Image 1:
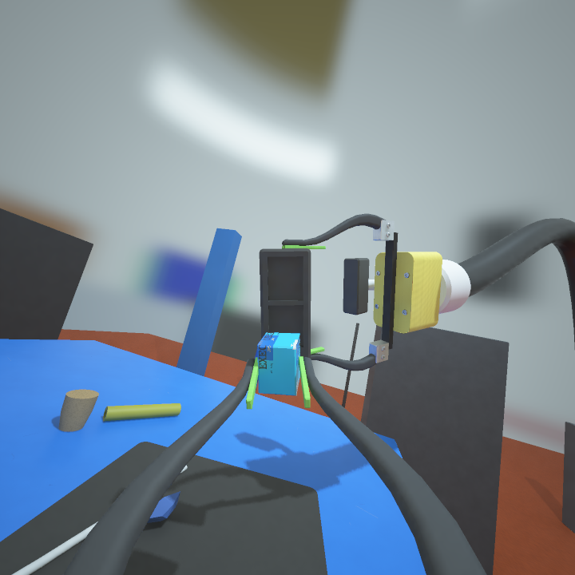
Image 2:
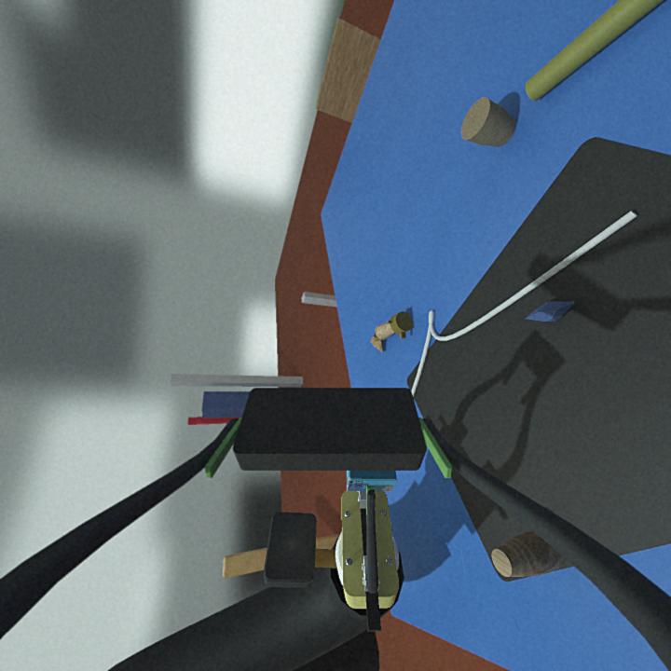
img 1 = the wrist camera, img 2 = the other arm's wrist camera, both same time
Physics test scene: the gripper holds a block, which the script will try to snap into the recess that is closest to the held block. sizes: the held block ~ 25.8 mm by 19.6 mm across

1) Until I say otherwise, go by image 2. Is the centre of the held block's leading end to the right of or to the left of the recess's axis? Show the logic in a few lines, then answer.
Leading end at (371, 461), recess at (358, 437)
Gap along the axis ≈ 26.9 mm
Pushed straight in, it lands at (375, 433)
Its miss has a component of 16.2 px to the right
Scale that way ≈ 2.06 px/mm
Offset = 16.2 / 2.06 = 7.9 mm
Final answer: Right

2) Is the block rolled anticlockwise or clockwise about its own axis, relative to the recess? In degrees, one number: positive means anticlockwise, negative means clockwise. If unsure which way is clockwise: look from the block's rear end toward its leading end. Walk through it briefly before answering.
Across its leading end, its midline runs from (349, 461) to (393, 461)
Matched to the recess, that would run from (349, 461) to (393, 461)
So it's rolled about 0°
Final answer: 0

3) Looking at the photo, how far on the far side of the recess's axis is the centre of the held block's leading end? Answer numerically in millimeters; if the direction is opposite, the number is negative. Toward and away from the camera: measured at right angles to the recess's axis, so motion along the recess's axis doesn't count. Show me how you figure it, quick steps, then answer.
Image 2: leading end at (371, 461), recess at (358, 437)
Image 1: leading end at (283, 353), recess at (286, 326)
Let g be the gap along the axis, d the offset away from image 2's camera, and s the offset to the right in image 2
s ≈ 7.8 mm
In image 2 it looks 11.6 mm out along the axis: 0.54 g - 0.84 d + 0.04 s = 11.6
In image 1 it looks -2.4 mm across the axis (right is positive): -0.99 d + 0.15 s = -2.4
Solving: g = 26.5 mm, d = 3.6 mm
Final answer: 3.6

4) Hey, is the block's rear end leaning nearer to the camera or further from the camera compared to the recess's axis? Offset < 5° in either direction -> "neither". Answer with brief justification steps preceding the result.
Leading end at (371, 461)
20 mm back along its center line: (368, 472)
If it were straight, that would be at (368, 478)
The difference has a component of 5.2 px further from the camera
At about 1.65 px/mm, that's 5.2 / 1.65 = 3.2 mm
Its rear end leans asin(3.2 / 20) = 9° that way, so its leading end points nearer to the camera
Final answer: Further
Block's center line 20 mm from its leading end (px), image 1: (277, 369)
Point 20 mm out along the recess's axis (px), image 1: (286, 336)
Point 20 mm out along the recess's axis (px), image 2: (357, 458)
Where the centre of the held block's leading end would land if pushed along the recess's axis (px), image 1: (283, 338)

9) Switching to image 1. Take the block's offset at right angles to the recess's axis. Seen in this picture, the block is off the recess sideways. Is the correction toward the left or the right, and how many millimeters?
Toward the right, 2.2 mm

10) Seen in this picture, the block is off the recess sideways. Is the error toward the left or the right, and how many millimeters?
Toward the left, 2.2 mm
